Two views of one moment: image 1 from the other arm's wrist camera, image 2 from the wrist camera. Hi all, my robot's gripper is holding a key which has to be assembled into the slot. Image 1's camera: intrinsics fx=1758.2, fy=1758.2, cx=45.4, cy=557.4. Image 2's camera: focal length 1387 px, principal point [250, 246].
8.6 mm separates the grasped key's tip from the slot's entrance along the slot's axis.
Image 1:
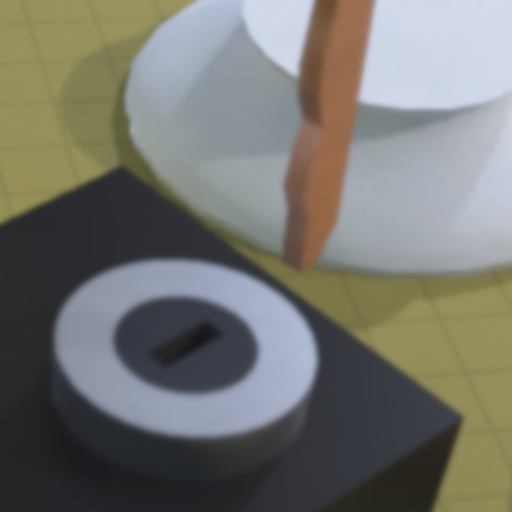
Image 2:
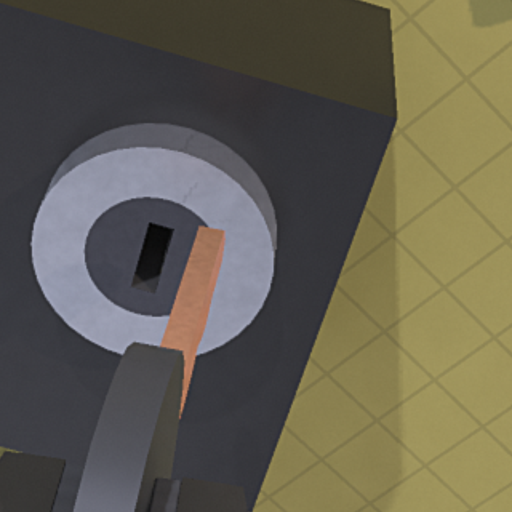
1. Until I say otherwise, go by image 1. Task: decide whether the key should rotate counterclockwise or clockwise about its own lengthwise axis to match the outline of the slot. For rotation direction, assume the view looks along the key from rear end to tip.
clockwise

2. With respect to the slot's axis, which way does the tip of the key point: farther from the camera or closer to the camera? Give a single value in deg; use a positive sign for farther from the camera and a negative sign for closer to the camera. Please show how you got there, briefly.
Tip at [298, 263]
20 mm back along its center line: [331, 56]
If it were straight, that would be at [341, 62]
The difference has a component of 4.8 px farther from the camera
At about 6.99 px/mm, that's 4.8 / 6.99 = 0.7 mm
Its rear end leans asin(0.7 / 20) = 2° that way, so its tip points closer to the camera
=> -2

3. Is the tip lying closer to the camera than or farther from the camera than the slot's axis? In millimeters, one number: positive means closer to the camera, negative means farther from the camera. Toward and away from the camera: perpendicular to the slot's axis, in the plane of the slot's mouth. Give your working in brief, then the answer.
Image 1: tip at [298, 263], slot at [185, 344]
Image 2: tip at [211, 248], slot at [152, 258]
Let g be the gap along the axis, d the offset away from image 1's camera, and s the offset to the right in image 1
s ≈ 8.4 mm
In image 1 it looks 8.3 mm out along the axis: 0.75 g + 0.66 d - 0.02 s = 8.3
In image 2 it looks -2.2 mm out along the axis: 0.51 g - 0.69 d - 0.52 s = -2.2
Solving: g = 8.5 mm, d = 3.2 mm
=> -3.2

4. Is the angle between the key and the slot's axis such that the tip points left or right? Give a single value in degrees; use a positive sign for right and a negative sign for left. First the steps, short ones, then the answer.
Tip at [298, 263]
20 mm back along its center line: [331, 56]
If it were straight, that would be at [341, 62]
The difference has a component of 10.9 px left
At about 12.83 px/mm, that's 10.9 / 12.83 = 0.8 mm
Its rear end leans asin(0.8 / 20) = 2° that way, so its tip points right
=> 2
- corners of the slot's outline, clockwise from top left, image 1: [145, 353], [206, 320], [225, 334], [164, 368]
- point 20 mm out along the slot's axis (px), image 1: [215, 158]
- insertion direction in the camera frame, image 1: [-0.06, 0.66, 0.75]
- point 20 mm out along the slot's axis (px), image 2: [122, 375]
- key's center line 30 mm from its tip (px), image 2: [150, 449]
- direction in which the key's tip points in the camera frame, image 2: [0.12, -0.47, 0.88]
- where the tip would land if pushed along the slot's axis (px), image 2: [219, 203]
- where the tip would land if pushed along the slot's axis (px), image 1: [282, 337]

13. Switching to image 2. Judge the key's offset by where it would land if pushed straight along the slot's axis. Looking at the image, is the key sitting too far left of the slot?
No

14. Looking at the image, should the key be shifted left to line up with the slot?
Yes
